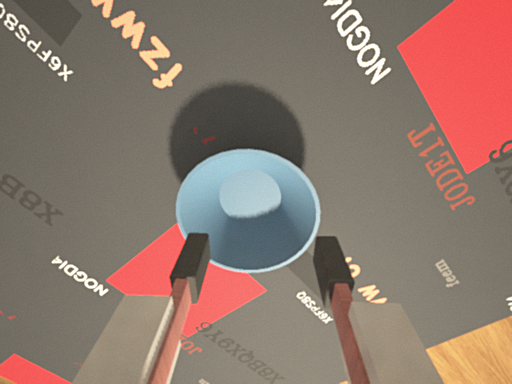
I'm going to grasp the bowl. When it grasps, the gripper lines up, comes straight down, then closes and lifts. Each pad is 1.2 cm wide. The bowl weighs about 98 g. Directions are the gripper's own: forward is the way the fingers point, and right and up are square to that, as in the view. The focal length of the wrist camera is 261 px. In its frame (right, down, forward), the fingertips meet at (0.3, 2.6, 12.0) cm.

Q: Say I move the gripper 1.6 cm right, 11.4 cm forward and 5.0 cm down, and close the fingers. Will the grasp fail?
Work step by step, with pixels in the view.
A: Open fingertips: (253, 211) and (304, 212)
Their height above the table: 2.6 cm
Way in: a finger hits the bowl at (318, 216).
Answer: Yes.
